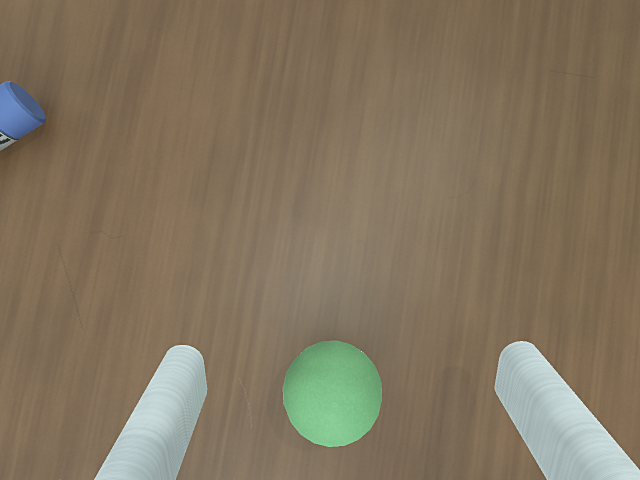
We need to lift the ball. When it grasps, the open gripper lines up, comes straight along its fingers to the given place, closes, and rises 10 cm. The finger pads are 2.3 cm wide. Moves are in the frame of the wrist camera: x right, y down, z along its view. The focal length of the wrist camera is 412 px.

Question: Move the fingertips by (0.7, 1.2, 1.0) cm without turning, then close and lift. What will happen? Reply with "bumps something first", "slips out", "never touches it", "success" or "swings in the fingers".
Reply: success

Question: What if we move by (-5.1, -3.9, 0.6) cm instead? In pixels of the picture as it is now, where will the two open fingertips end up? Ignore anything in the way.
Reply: (60, 250) and (336, 247)

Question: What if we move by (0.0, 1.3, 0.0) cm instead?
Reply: (206, 413) and (495, 410)

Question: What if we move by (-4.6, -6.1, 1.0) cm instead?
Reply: (82, 187) and (351, 184)
